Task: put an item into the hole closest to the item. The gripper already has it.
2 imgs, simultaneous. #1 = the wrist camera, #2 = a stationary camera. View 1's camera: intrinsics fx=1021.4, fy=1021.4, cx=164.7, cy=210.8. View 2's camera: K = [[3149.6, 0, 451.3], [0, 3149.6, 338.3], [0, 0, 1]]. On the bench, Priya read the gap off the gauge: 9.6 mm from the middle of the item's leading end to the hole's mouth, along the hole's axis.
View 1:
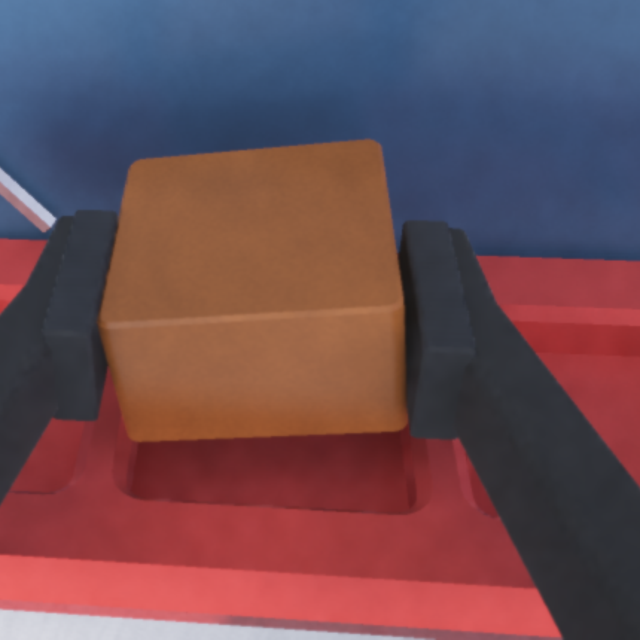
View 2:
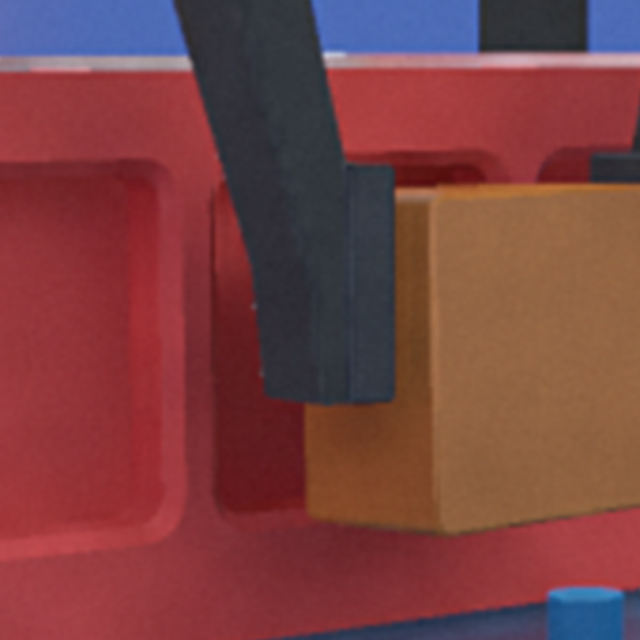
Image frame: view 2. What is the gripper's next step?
Swing the item's tail end 2° toward the bottom of the picture and 8° toward the viewer, pivoting on its leading end. Shift the item 1.2 mm toward the viewer. Then slide it straight in.

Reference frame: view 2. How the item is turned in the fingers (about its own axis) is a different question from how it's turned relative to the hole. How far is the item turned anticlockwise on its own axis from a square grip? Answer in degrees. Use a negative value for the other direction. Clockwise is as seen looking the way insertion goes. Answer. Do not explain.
0
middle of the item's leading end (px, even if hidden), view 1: (266,340)
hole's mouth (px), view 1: (271,389)
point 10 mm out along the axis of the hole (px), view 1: (273,342)
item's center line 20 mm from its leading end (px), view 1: (251,239)
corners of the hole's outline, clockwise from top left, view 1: (152,297), (394,307), (421,504), (122,487)
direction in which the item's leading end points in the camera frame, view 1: [0.16, 0.80, 0.58]
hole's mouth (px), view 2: (366,336)
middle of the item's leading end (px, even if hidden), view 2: (419,347)
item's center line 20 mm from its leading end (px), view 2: (536,355)
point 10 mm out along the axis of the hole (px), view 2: (413,342)
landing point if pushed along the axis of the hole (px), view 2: (373,342)
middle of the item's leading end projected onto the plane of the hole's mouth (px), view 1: (264,385)

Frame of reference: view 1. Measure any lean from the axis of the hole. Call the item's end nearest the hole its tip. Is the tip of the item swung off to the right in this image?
Yes.

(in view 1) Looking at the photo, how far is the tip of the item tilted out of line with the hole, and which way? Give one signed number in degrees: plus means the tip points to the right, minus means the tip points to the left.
8°
